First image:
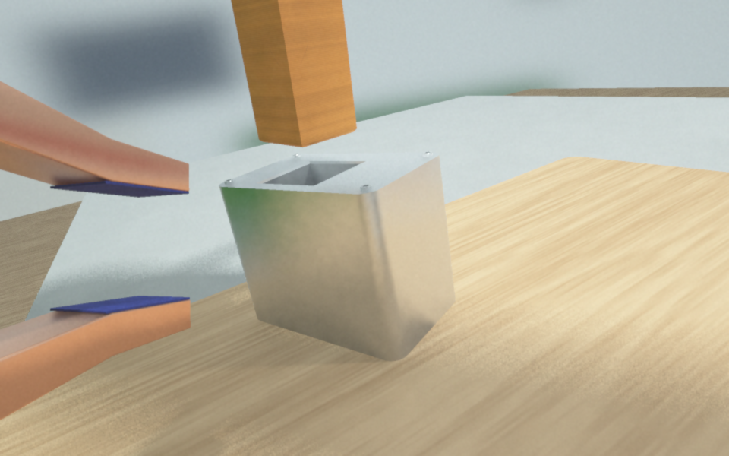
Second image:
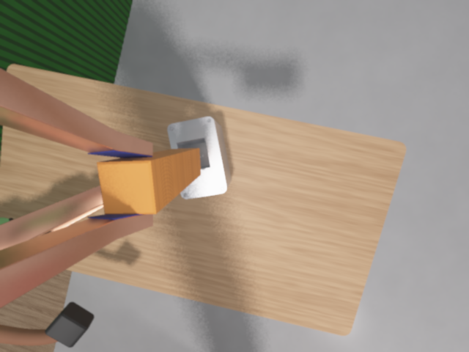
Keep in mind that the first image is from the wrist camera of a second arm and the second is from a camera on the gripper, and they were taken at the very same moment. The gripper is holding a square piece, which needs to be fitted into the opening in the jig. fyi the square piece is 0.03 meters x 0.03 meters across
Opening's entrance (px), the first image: (311, 172)
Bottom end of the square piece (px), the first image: (308, 137)
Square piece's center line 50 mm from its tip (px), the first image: (287, 8)
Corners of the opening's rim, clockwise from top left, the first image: (258, 182), (309, 161), (363, 161), (313, 185)
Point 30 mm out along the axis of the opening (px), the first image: (297, 105)
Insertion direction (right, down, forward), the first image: [0.17, 0.92, 0.35]
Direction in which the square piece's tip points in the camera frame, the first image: [0.11, 0.91, 0.39]
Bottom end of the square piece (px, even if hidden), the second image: (187, 161)
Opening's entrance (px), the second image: (193, 155)
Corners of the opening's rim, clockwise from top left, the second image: (176, 143), (204, 138), (209, 166), (182, 171)
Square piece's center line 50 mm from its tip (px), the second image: (172, 168)
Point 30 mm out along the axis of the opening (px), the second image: (186, 155)
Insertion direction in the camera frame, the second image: [0.07, -0.11, 0.99]
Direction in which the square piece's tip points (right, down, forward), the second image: [0.05, -0.18, 0.98]
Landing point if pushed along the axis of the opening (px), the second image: (191, 161)
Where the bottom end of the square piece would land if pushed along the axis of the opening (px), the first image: (316, 174)
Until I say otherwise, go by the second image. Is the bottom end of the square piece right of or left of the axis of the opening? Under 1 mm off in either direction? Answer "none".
Left
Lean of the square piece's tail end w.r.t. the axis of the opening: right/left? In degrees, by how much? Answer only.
Right, 1°
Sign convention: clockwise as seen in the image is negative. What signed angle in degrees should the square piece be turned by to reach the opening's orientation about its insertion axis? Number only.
9
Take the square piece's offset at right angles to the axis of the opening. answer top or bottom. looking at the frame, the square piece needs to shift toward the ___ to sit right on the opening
top
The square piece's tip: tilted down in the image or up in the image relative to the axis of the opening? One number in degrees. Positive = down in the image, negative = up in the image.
-4
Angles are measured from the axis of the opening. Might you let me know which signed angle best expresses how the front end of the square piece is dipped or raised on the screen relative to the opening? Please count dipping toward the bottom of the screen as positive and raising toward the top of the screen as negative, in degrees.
-4°
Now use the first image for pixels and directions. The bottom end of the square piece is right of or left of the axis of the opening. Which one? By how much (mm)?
Right, 1.8 mm
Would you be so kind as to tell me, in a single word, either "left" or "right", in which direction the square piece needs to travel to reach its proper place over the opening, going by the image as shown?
left
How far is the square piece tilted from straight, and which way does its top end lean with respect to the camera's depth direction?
3 degrees, top end toward the camera
